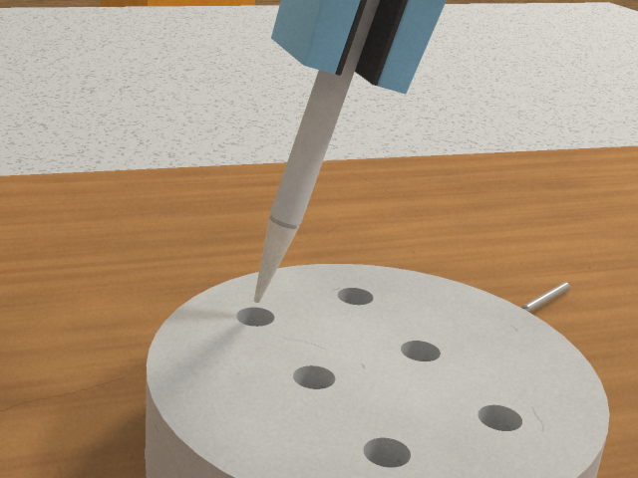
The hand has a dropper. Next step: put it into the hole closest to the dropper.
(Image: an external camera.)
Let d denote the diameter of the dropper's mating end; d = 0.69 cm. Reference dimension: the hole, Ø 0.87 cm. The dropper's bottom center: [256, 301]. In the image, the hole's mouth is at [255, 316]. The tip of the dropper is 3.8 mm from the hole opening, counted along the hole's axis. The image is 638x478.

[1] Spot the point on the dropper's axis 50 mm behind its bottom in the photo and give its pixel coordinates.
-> [329, 91]

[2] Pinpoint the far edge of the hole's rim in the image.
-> [255, 307]

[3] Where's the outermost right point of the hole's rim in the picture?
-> [274, 317]

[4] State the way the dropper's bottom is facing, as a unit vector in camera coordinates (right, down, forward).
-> [-0.32, 0.90, 0.30]

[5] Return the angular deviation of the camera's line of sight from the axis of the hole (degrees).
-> 60°

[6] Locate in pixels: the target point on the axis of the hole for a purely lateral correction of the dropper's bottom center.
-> [256, 301]

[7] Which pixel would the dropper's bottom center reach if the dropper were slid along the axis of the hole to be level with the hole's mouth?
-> [255, 316]

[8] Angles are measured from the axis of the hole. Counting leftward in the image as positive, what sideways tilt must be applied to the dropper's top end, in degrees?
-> 14°

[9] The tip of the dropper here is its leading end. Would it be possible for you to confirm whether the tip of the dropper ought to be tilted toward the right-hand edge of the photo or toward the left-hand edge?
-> It ought to be tilted toward the right-hand edge.

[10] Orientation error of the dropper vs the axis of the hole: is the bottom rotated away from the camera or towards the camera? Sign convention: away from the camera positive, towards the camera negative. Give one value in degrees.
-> -5

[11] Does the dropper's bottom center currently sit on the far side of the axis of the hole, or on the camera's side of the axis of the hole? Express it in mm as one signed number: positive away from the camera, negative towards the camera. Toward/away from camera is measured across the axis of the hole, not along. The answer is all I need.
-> 0.1
